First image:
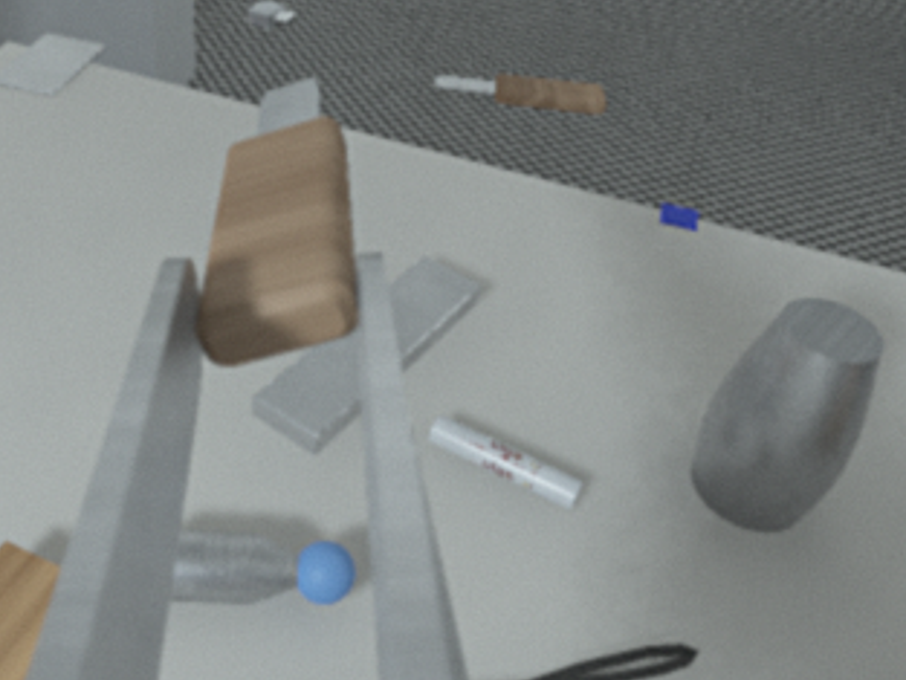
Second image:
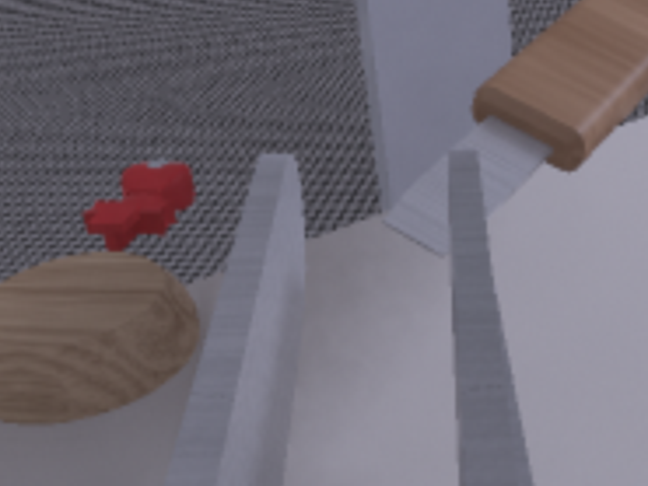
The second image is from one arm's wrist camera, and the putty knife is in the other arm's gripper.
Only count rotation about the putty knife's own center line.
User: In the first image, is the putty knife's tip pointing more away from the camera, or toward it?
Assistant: away
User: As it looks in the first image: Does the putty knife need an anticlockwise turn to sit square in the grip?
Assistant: no
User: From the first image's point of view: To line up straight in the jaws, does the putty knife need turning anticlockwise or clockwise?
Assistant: clockwise
